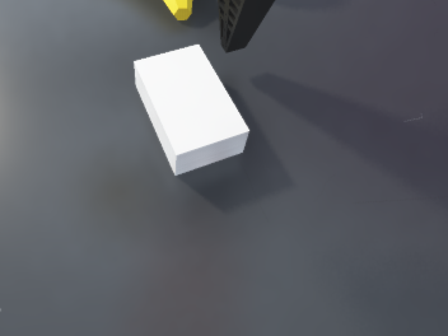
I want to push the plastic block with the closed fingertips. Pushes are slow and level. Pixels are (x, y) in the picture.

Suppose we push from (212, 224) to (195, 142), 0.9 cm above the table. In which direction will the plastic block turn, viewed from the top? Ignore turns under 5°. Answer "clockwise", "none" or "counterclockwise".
none
